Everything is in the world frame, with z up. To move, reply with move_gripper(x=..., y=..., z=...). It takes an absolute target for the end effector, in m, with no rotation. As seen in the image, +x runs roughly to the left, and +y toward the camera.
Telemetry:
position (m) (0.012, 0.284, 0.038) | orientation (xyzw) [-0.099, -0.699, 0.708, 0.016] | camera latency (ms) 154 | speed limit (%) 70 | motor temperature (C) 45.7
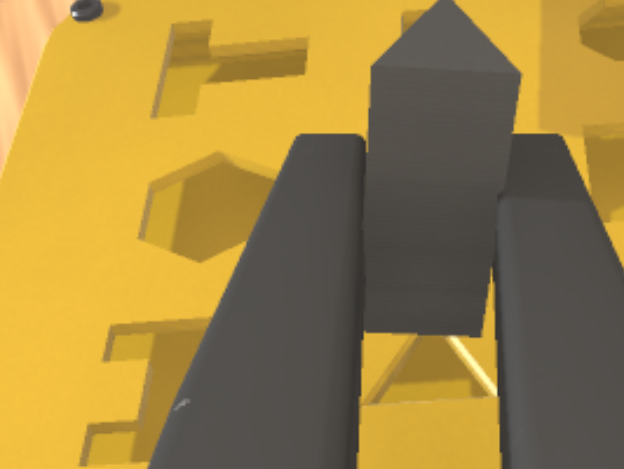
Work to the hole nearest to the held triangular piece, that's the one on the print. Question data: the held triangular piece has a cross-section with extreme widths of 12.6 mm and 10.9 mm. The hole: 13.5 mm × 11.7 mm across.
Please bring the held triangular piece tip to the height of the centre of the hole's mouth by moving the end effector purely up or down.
move_gripper(x=0.012, y=0.284, z=0.028)

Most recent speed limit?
70%

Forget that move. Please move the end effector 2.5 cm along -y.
move_gripper(x=0.012, y=0.259, z=0.038)
